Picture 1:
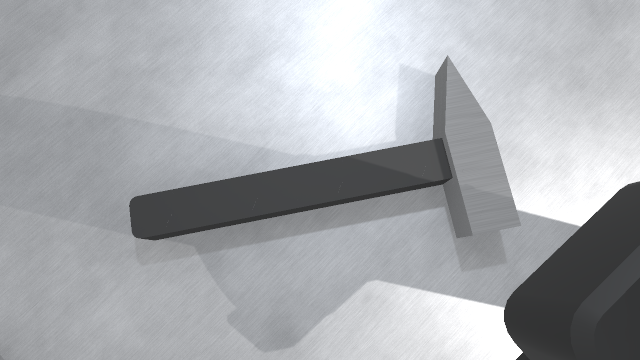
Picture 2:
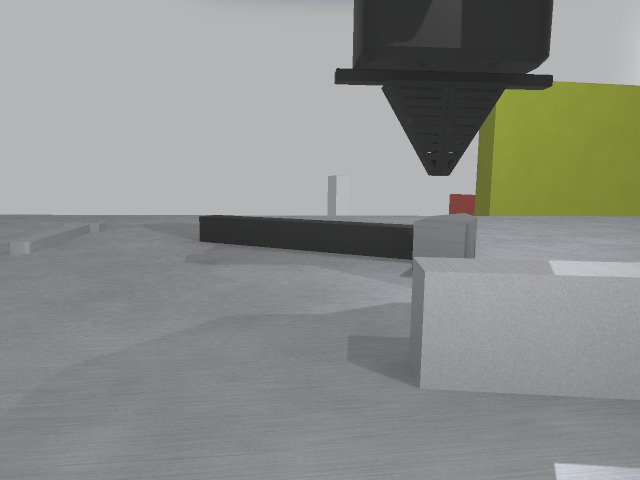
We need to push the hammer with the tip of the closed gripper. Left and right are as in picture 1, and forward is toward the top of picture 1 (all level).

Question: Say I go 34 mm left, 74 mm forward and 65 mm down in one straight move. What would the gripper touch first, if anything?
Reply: The hammer
